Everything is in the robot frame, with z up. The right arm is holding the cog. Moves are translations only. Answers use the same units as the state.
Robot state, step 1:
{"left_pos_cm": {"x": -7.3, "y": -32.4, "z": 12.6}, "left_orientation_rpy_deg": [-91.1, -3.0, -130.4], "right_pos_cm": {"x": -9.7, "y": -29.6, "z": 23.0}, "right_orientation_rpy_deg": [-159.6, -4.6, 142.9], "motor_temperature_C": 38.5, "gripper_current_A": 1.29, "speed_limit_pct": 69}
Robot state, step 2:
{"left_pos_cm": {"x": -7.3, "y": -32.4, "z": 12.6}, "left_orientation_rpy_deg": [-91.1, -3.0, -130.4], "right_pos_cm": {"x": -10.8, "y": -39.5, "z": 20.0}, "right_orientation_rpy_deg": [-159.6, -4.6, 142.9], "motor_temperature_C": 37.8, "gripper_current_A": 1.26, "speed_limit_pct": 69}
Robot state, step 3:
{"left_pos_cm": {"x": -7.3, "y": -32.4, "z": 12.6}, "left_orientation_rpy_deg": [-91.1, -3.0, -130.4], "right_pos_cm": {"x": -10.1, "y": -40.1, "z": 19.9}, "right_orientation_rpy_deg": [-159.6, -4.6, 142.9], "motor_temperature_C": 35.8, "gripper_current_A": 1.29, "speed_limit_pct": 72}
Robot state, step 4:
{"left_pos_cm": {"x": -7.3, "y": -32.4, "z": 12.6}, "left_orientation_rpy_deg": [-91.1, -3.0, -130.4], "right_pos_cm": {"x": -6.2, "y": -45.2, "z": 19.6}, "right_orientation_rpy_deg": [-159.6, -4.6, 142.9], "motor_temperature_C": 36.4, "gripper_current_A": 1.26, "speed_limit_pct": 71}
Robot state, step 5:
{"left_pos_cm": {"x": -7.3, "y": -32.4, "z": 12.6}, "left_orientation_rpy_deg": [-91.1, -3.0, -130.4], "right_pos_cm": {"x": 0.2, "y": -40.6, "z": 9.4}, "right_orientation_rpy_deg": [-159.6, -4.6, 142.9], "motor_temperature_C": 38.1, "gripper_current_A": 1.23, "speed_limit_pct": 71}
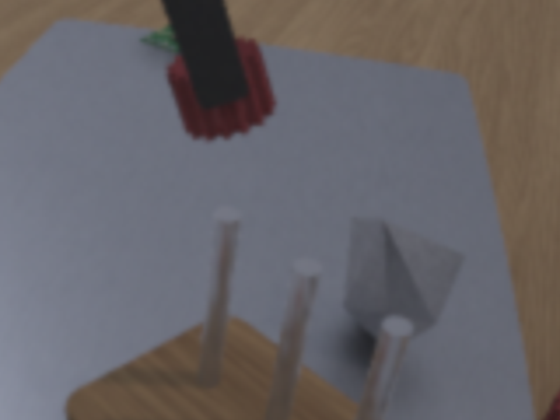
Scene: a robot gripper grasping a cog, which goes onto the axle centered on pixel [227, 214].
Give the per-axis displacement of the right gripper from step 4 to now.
{"x": 6.4, "y": 4.6, "z": -10.2}
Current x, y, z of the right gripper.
{"x": 0.2, "y": -40.6, "z": 9.4}
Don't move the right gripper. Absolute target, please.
{"x": 0.2, "y": -40.6, "z": 9.4}
